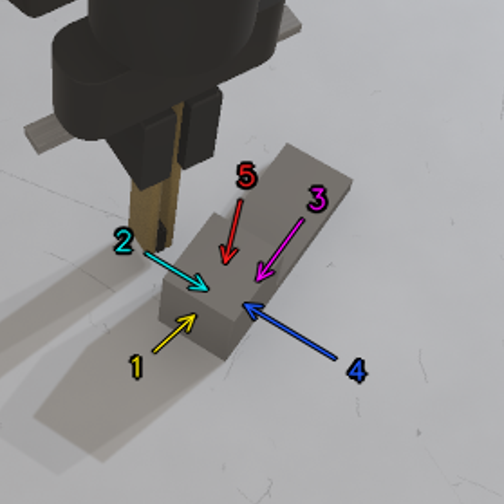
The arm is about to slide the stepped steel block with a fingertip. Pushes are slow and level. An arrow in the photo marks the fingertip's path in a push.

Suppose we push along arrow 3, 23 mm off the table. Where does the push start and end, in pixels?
From (301, 219) to (258, 279)

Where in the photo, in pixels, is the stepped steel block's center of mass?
(237, 267)

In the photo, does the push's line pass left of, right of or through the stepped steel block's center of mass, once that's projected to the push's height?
Right of it

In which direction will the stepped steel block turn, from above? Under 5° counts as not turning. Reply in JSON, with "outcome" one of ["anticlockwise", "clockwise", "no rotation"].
{"outcome": "clockwise"}
